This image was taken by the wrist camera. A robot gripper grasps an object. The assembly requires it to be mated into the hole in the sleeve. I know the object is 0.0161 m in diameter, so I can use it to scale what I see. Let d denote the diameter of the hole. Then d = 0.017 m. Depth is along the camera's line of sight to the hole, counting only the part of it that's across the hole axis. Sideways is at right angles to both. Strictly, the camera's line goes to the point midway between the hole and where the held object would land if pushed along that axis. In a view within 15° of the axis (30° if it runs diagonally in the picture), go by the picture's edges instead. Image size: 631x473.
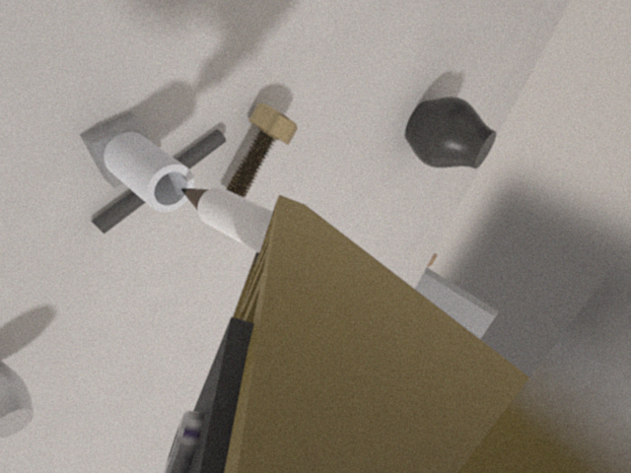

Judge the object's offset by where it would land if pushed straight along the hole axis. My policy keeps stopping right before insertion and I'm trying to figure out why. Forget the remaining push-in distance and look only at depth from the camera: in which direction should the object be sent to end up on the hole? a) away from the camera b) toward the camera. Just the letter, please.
b
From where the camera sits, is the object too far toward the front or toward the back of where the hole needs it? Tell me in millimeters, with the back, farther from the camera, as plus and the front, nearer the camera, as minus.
+2.5 mm
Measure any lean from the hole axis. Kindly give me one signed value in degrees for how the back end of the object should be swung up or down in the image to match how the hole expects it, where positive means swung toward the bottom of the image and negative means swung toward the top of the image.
+6°
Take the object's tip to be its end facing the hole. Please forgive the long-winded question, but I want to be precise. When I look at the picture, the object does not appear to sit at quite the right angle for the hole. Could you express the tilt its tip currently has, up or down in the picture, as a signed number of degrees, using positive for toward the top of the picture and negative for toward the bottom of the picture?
-6°
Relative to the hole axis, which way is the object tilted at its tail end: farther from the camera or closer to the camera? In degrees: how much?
Closer, 9°
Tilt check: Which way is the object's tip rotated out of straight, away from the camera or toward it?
The tip is rotated 9° away from the camera.
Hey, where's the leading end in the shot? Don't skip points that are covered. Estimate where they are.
[182, 189]
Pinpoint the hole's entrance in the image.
[171, 188]
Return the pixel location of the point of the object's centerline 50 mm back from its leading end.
[253, 225]
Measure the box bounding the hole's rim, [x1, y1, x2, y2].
[154, 171, 187, 205]
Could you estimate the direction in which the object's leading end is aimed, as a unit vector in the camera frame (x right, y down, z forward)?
[-0.74, -0.35, 0.57]
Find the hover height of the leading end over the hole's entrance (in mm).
2.9 mm
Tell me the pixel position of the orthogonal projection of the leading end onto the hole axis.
[175, 191]
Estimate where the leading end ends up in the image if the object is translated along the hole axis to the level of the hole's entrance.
[179, 186]
